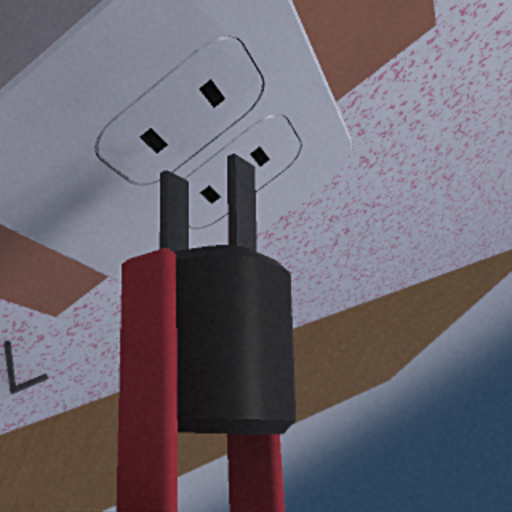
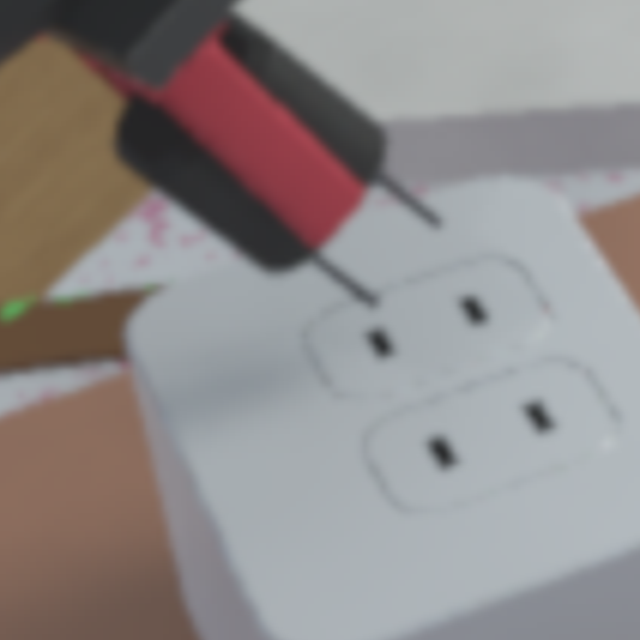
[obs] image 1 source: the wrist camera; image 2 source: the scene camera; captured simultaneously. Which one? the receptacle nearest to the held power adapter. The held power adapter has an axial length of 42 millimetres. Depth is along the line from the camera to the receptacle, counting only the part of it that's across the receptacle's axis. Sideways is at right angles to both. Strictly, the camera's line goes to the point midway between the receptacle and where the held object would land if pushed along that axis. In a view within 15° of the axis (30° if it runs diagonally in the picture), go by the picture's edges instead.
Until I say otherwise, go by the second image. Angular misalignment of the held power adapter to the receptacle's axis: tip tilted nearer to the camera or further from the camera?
Further

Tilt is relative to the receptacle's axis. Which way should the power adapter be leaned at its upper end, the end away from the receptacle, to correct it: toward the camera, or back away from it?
Back away from it

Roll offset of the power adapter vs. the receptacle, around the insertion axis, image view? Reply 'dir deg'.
ccw 12

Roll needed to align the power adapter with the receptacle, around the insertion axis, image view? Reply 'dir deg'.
cw 12

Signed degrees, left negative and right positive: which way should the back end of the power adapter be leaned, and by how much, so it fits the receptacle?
+32°
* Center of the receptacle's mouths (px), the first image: [182, 117]
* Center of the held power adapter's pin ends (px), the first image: [206, 167]
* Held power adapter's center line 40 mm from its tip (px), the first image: [208, 420]
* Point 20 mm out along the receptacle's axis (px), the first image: [244, 202]
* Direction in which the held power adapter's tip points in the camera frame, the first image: [0.02, -0.97, 0.26]
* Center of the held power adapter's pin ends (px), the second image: [400, 259]
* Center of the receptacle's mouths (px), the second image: [427, 326]
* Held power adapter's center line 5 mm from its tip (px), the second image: [375, 239]
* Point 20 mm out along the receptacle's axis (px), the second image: [401, 197]
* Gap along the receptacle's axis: 0.0109 m
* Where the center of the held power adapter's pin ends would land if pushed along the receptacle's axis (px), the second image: [414, 329]
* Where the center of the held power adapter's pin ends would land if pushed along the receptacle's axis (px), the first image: [174, 122]

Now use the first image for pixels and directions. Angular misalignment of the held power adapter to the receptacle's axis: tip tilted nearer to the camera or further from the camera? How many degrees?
Nearer, 5 deg
